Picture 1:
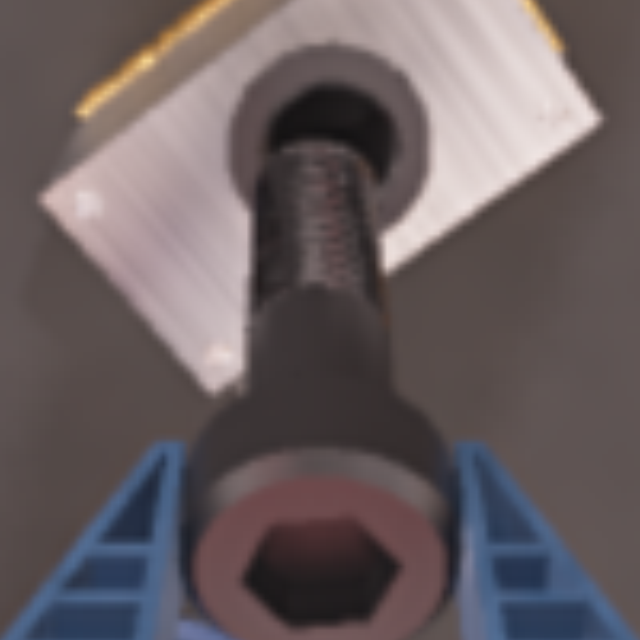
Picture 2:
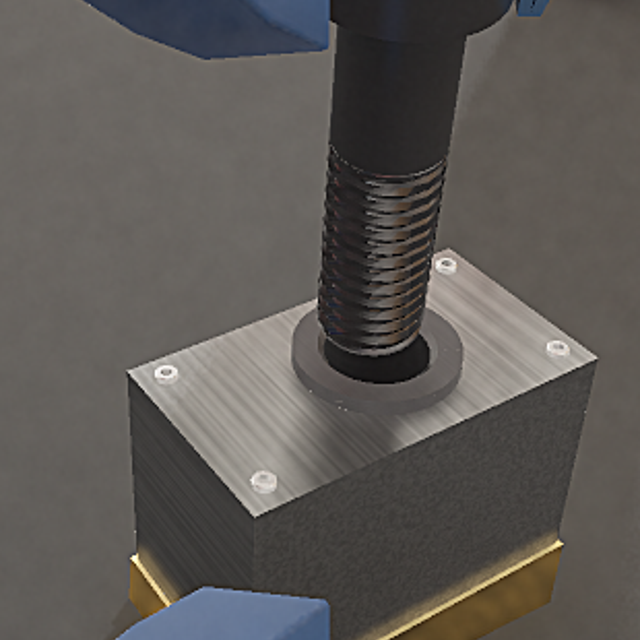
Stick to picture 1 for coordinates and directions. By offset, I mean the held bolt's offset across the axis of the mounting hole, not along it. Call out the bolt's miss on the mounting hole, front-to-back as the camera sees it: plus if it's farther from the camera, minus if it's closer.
+4.3 mm
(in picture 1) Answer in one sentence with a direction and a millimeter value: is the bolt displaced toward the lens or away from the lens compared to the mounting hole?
It is displaced 4.3 mm away from the lens.
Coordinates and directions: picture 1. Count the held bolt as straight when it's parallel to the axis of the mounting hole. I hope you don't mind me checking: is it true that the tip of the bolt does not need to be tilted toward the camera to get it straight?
Yes
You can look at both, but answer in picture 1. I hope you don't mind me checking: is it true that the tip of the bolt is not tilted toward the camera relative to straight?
No
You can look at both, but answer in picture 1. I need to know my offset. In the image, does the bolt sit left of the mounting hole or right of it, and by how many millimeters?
Left of it, 2.3 mm
